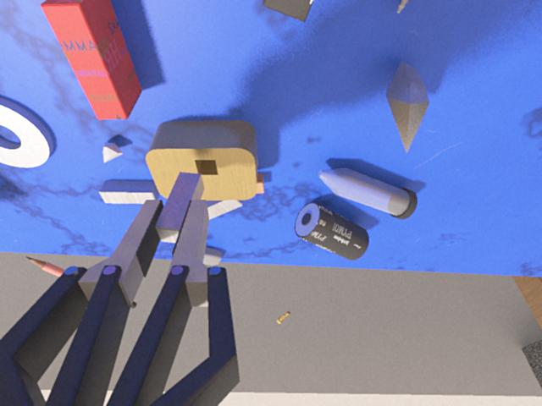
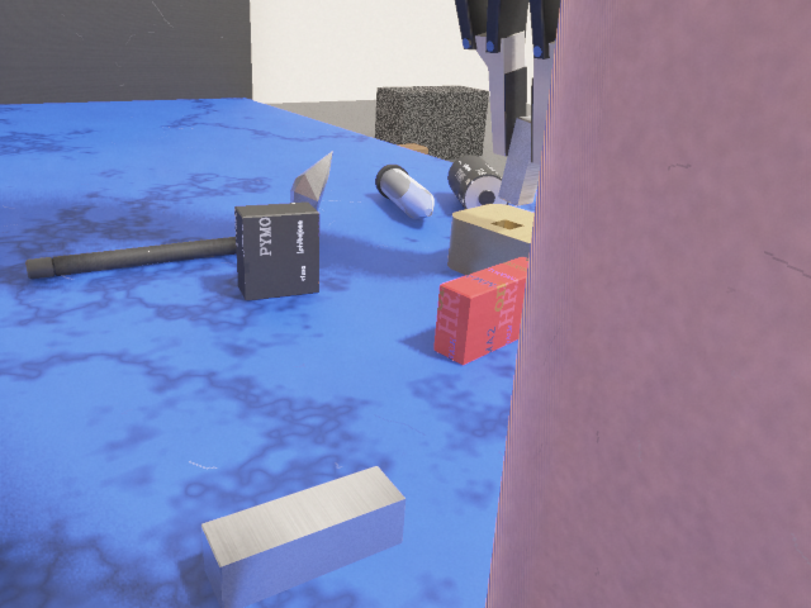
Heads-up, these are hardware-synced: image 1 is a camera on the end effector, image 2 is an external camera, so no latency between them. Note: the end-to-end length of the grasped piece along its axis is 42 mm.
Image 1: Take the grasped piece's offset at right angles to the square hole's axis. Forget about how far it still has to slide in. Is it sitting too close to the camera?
Yes

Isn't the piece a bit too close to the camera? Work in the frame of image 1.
Yes

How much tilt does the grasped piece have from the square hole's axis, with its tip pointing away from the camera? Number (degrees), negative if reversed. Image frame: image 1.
-3

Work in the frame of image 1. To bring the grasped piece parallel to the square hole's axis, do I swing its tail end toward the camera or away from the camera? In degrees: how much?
3 degrees toward

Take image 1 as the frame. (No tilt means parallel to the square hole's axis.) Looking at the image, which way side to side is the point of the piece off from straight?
Right
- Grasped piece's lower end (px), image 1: [192, 179]
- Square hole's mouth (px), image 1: [206, 167]
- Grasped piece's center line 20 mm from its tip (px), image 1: [182, 204]
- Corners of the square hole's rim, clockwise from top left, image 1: [194, 160], [215, 159], [218, 174], [198, 175]
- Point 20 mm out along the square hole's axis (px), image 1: [202, 190]
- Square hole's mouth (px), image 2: [507, 224]
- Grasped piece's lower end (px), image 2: [515, 200]
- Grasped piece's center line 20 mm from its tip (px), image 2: [524, 163]
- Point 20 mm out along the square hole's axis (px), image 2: [512, 187]
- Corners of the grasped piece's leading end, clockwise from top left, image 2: [499, 198], [513, 195], [530, 203], [516, 206]
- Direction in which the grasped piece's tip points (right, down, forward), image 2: [-0.15, 0.86, 0.48]
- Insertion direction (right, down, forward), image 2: [-0.06, 0.91, 0.41]
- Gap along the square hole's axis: 15.0 mm
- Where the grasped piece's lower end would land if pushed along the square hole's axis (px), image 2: [511, 228]
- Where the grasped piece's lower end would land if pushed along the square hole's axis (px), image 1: [196, 163]

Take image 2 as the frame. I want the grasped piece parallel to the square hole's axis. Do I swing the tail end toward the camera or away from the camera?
Away

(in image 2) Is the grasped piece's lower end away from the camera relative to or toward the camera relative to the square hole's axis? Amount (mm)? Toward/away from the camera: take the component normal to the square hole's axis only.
6.6 mm toward

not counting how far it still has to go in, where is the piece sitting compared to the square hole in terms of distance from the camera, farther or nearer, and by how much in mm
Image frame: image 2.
nearer, 6.6 mm

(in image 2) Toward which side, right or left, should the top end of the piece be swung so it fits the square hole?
left

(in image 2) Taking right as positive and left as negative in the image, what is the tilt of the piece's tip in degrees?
-6°
